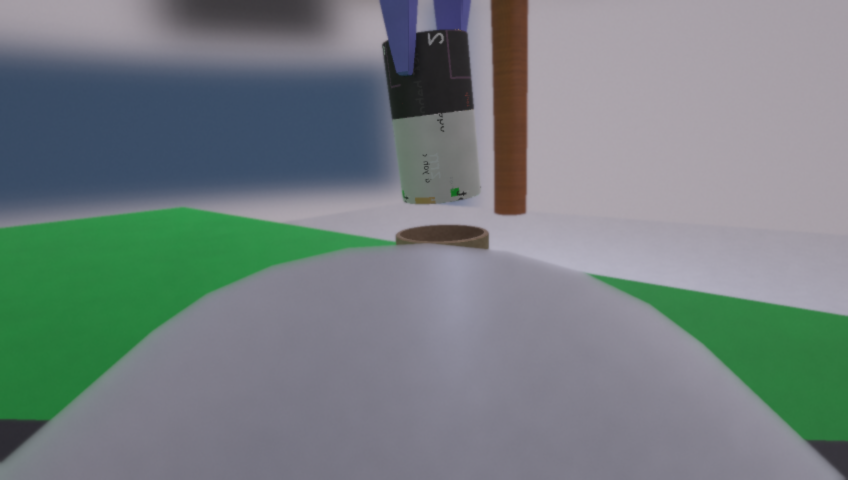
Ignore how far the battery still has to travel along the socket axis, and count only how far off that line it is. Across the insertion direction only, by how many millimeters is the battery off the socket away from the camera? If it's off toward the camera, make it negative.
+11.9 mm

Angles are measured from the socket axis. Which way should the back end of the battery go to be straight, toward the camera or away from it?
Away from the camera, by 3.9°.

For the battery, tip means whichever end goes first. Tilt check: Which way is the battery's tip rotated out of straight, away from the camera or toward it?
The tip is rotated 3.9° away from the camera.

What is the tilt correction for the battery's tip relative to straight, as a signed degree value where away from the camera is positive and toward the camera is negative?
-3.9°

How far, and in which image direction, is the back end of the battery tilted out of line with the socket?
4.6° to the left
